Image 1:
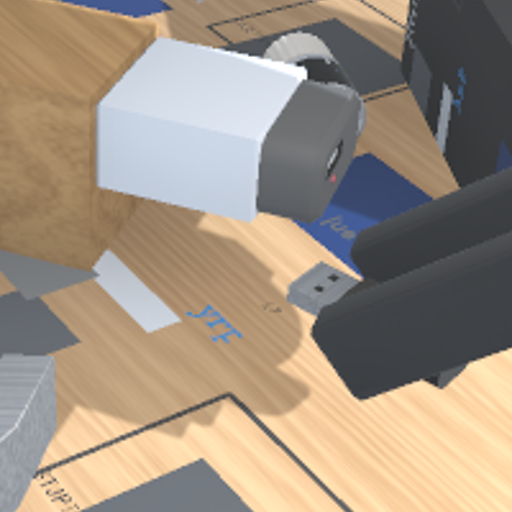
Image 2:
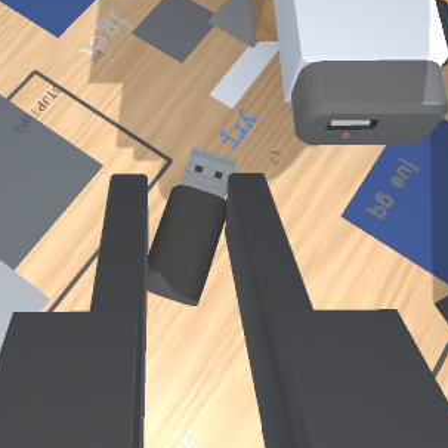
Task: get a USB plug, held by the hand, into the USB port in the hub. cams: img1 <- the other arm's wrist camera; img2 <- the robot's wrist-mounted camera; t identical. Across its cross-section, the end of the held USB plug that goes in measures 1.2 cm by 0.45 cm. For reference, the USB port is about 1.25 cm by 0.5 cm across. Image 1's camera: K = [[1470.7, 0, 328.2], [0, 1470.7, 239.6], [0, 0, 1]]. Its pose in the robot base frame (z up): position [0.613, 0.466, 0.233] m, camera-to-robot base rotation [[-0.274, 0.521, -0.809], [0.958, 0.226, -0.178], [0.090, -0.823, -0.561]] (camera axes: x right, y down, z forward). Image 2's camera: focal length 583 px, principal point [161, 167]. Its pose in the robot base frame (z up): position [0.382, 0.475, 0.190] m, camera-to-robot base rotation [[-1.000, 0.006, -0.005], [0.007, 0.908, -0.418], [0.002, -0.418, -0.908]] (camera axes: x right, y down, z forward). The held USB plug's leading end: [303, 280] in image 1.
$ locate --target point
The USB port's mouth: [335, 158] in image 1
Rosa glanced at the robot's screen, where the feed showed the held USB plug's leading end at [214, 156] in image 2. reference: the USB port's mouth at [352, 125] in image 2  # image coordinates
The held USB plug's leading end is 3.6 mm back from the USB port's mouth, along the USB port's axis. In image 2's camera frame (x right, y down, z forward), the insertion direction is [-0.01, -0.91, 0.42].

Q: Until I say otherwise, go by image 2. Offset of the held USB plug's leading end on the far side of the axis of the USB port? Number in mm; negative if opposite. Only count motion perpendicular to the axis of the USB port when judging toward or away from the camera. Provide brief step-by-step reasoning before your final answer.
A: Image 2: tip at [214, 156], USB port at [352, 125]
Image 1: tip at [303, 280], USB port at [335, 158]
Let g be the gap along the axis, d the offset away from image 2's camera, and s the offset to the right in image 2
s ≈ -35.5 mm
In image 2 it looks 2.1 mm out along the axis: 0.89 g + 0.45 d + 0.06 s = 2.1
In image 1 it looks 26.6 mm across the axis (down is positive): 0.71 d - 0.71 s = 26.6
Solving: g = 3.8 mm, d = 2.0 mm
Final answer: 2.0
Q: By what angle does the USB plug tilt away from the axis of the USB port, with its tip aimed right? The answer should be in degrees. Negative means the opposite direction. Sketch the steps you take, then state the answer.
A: Tip at [214, 156]
30 mm back along its center line: [179, 261]
If it were straight, that would be at [219, 267]
The difference has a component of 39.5 px left
At about 4.04 px/mm, that's 39.5 / 4.04 = 9.8 mm
Its rear end leans asin(9.8 / 30) = 19° that way, so its tip points right
Final answer: 19
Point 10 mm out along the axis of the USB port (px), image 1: [377, 168]
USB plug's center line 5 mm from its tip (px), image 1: [322, 290]
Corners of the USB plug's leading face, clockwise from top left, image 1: [287, 284], [321, 260], [318, 276], [285, 301]
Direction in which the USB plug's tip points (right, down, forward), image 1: [-0.81, -0.40, 0.42]
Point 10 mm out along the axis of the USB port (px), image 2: [357, 160]
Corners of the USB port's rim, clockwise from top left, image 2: [329, 120], [380, 120], [373, 129], [324, 129]
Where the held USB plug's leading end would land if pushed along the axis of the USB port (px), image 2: [213, 144]
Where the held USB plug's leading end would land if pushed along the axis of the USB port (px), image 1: [287, 276]
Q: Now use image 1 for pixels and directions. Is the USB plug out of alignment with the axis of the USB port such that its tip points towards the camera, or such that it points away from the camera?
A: Away
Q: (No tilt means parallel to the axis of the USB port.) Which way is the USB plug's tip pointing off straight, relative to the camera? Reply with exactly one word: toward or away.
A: away
